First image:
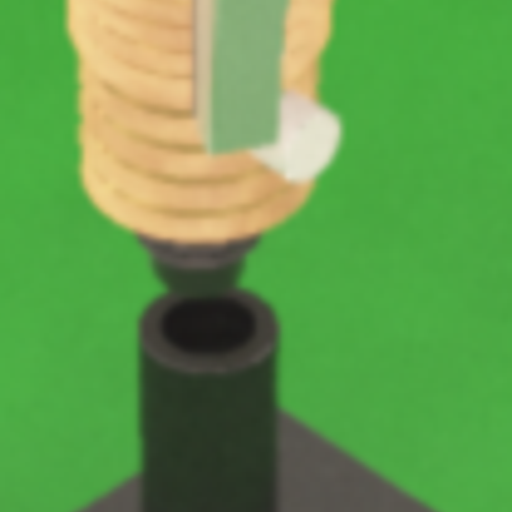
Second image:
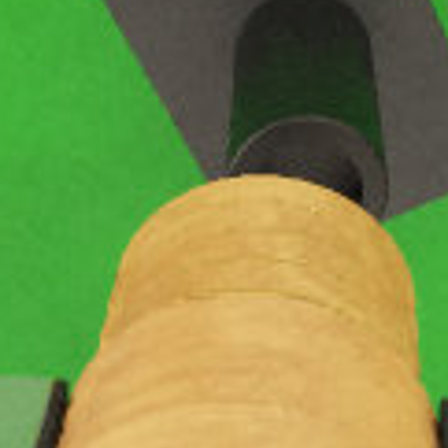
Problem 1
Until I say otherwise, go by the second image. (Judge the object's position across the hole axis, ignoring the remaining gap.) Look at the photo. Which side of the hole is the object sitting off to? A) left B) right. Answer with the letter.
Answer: A

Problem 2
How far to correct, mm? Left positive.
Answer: -5 mm

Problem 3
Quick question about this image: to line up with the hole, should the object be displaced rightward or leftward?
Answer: It should be displaced rightward.

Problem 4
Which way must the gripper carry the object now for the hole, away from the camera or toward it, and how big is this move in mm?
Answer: Away from the camera, 3 mm.

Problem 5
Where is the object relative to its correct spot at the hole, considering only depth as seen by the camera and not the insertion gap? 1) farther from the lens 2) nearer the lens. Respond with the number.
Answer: 2

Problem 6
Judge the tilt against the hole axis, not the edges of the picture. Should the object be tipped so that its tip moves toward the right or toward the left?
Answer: Its tip should move toward the left.
